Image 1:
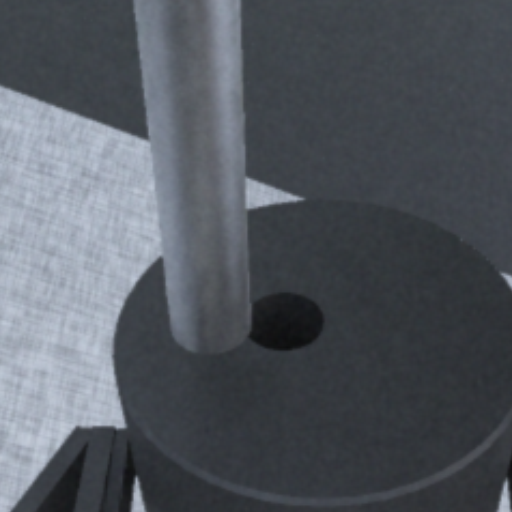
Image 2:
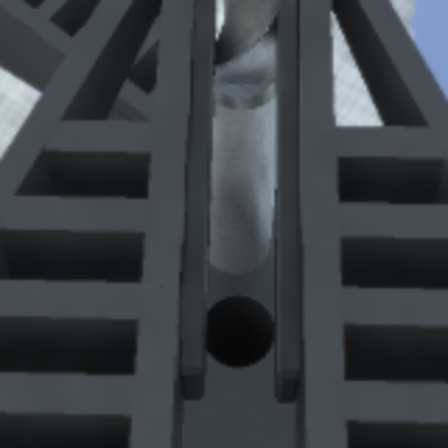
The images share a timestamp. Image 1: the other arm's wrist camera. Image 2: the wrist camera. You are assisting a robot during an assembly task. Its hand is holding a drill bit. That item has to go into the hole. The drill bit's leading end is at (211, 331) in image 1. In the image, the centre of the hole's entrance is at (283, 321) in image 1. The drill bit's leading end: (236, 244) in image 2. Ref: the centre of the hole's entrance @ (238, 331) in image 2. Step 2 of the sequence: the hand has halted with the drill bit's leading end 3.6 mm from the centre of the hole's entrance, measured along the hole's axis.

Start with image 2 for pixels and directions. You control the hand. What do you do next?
Shift the drill bit 7.6 mm to the near side. Then guide it straight in.
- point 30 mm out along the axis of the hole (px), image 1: (273, 7)
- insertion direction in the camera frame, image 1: [0.01, 0.62, 0.78]
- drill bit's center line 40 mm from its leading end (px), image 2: (242, 46)
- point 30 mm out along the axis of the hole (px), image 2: (239, 199)
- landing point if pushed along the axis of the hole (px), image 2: (236, 258)
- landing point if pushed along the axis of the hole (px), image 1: (214, 360)
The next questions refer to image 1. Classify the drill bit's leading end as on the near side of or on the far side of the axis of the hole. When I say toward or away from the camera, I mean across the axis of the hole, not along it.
near side
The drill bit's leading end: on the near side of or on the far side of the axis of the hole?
near side
